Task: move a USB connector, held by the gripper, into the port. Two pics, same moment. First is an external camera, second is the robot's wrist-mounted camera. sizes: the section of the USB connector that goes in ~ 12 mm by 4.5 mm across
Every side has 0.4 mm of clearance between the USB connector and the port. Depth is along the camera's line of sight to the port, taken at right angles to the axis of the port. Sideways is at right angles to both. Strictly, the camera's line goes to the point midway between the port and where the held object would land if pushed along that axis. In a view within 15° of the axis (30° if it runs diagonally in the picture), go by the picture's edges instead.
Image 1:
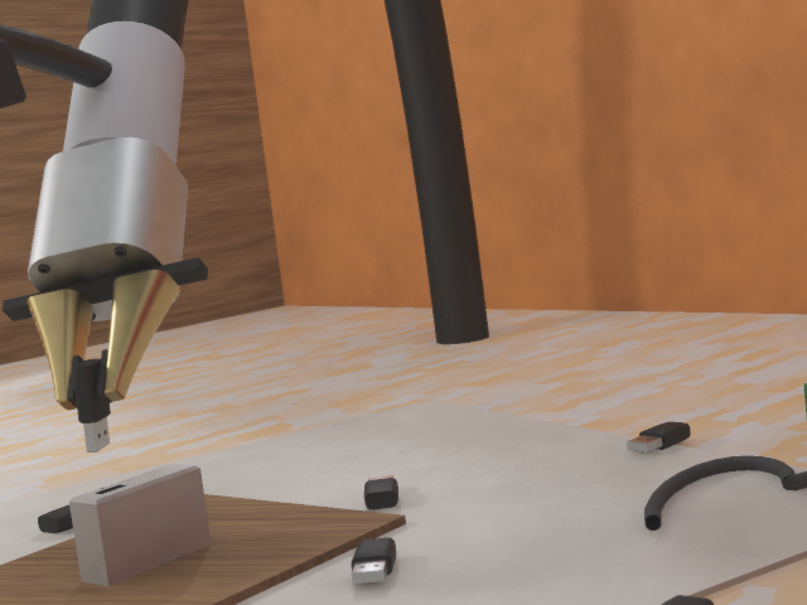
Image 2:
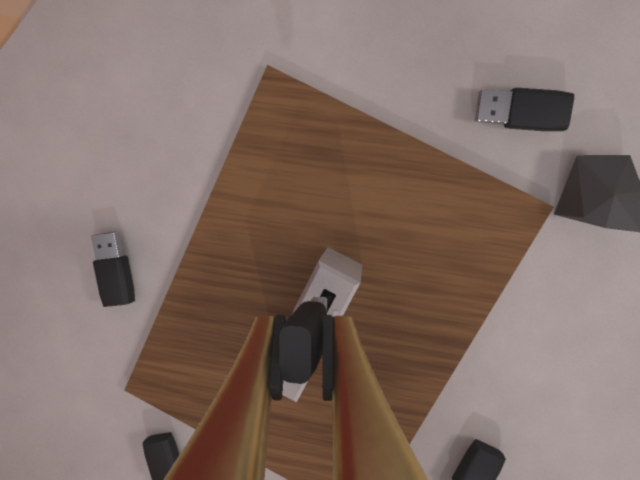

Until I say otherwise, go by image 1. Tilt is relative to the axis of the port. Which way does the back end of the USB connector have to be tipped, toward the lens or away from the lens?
Away from the lens

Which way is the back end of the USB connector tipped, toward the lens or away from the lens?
Toward the lens

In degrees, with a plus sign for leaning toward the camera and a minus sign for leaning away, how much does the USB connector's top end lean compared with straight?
+3°

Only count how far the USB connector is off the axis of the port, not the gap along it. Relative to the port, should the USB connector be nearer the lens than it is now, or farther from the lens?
Farther

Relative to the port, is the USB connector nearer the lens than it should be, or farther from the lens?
Nearer

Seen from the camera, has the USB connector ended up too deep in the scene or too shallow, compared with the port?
Too shallow

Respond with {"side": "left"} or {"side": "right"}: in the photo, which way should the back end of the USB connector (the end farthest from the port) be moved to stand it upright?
{"side": "left"}

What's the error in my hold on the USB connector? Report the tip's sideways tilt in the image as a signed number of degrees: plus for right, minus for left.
-2°

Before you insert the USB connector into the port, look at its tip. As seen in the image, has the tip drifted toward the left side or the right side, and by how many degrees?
The left side, 2 degrees

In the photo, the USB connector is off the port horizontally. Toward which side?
The left side
